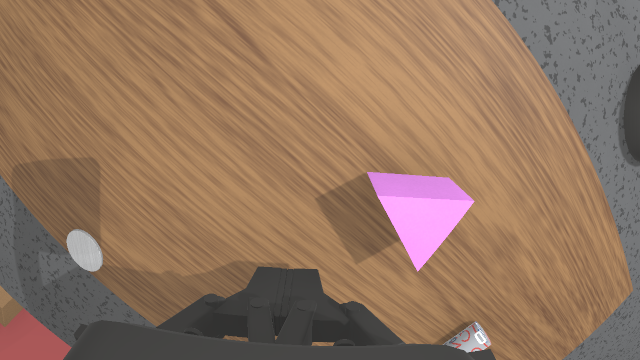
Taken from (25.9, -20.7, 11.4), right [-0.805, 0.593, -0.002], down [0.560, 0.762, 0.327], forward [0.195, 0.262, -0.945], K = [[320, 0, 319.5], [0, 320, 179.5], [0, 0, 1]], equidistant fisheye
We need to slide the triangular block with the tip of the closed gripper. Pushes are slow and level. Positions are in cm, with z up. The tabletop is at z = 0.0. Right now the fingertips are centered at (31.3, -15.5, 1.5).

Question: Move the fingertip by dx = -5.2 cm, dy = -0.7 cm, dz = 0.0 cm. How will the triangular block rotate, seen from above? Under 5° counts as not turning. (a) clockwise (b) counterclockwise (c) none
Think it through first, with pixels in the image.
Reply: The push goes from (287, 278) to (396, 188).
In the image, it goes mostly right.
The center of mass is at (415, 209). Projected to the push's height, it's at (417, 213).
The push's line passes above the center of mass.
Pushing right, above the center of mass, turns it clockwise.
Answer: a
